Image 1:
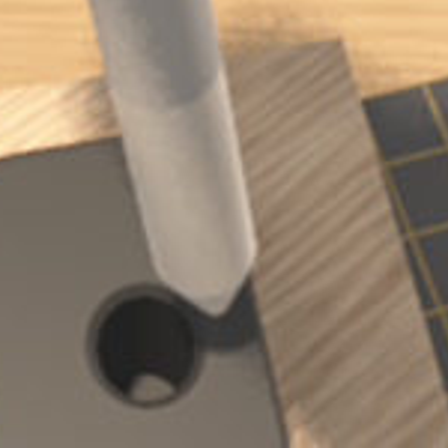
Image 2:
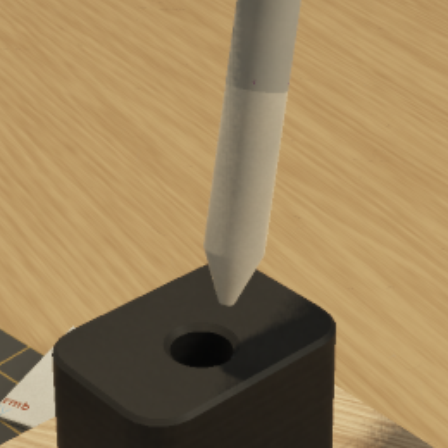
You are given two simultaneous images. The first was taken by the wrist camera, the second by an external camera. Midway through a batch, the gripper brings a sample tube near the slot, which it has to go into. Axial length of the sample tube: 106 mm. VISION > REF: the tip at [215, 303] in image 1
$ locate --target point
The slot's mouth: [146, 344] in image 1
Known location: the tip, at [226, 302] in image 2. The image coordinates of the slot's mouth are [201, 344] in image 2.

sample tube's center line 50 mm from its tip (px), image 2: [255, 97]
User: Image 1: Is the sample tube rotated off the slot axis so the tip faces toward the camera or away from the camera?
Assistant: toward
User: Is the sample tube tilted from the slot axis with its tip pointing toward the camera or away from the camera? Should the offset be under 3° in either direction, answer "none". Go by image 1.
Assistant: toward
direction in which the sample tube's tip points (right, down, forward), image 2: [-0.12, 0.98, 0.13]
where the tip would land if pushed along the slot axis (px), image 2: [226, 364]
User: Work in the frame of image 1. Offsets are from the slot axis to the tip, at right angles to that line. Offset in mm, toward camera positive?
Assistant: -2.0 mm
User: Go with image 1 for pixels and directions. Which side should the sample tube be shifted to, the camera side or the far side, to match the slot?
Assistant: The camera side, 2.0 mm.
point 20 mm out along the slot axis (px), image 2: [200, 275]
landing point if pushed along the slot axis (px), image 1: [210, 339]
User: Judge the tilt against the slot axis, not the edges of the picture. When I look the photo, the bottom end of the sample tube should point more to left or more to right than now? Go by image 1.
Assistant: left
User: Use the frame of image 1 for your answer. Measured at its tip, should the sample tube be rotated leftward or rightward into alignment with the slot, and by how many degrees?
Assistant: Leftward, 11°
